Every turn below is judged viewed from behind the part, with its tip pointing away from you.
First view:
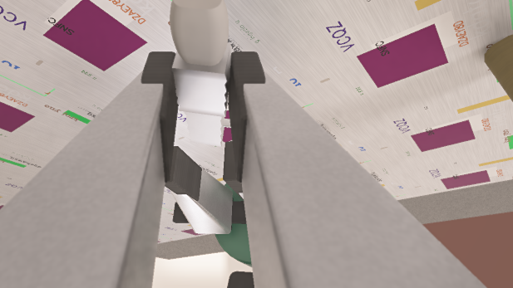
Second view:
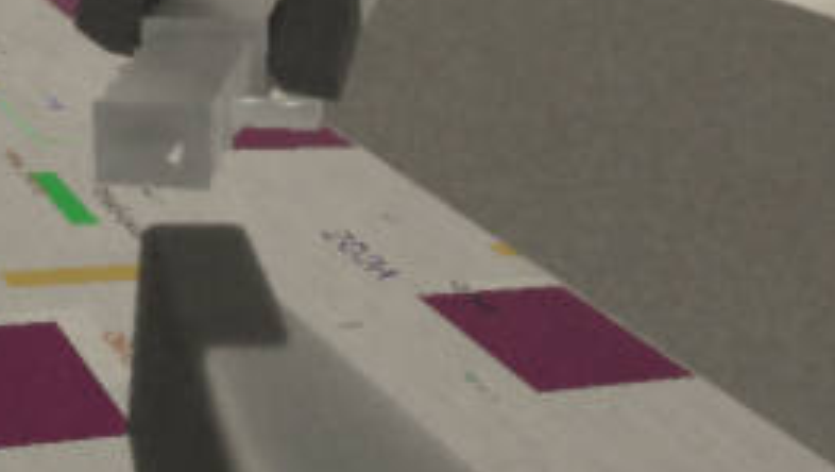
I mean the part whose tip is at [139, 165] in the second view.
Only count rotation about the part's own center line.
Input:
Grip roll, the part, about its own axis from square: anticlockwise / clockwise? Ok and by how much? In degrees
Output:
9.9 degrees clockwise
